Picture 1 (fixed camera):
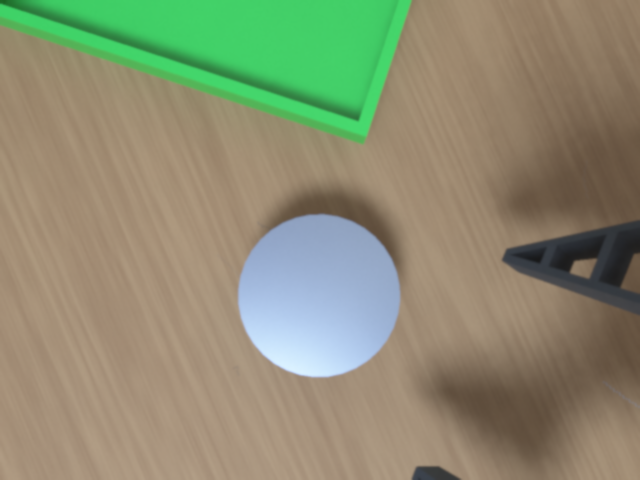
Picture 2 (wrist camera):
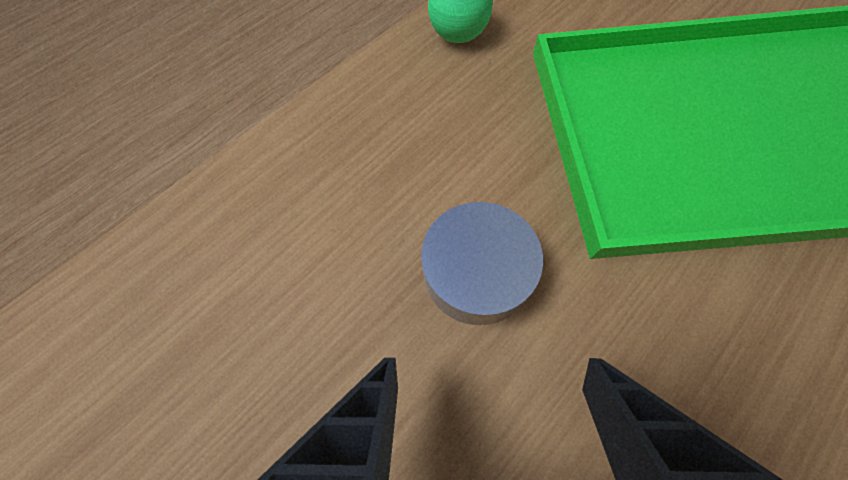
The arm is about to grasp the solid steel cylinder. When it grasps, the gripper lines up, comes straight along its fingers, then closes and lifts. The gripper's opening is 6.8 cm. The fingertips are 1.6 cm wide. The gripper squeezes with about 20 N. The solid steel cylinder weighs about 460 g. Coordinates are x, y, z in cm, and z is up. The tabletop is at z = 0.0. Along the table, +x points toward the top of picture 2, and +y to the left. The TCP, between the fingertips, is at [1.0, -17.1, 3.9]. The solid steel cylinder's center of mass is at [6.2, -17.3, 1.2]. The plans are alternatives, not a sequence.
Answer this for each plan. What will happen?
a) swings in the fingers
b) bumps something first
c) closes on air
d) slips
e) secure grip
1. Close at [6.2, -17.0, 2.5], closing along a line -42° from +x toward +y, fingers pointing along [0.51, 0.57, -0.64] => e
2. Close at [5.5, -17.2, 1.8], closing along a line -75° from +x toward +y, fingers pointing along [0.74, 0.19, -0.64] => e
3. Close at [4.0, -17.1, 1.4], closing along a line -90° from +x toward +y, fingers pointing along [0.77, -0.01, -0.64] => d
